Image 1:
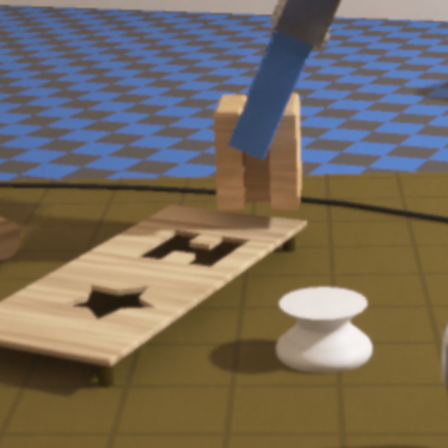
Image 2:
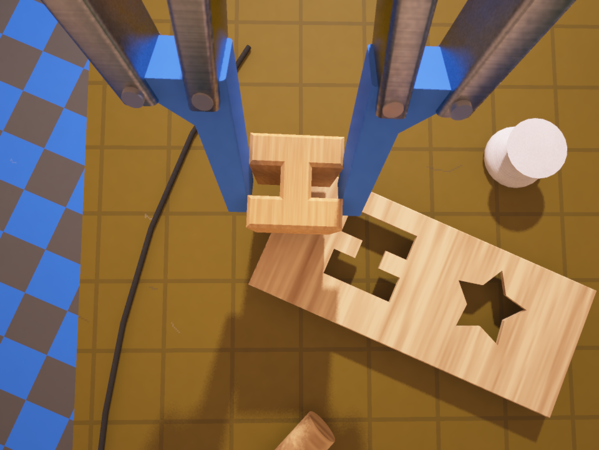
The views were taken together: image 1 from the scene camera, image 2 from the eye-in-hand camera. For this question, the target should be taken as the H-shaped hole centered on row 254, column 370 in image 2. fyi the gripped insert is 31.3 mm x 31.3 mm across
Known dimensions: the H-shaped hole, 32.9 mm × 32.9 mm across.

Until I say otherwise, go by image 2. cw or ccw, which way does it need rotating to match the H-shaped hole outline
cw

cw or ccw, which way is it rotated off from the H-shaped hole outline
ccw

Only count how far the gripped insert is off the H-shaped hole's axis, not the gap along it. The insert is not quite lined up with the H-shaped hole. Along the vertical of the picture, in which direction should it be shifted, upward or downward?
Downward

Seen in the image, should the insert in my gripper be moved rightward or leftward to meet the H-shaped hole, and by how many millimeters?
Rightward, 35 mm

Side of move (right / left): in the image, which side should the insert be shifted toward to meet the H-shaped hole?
Right
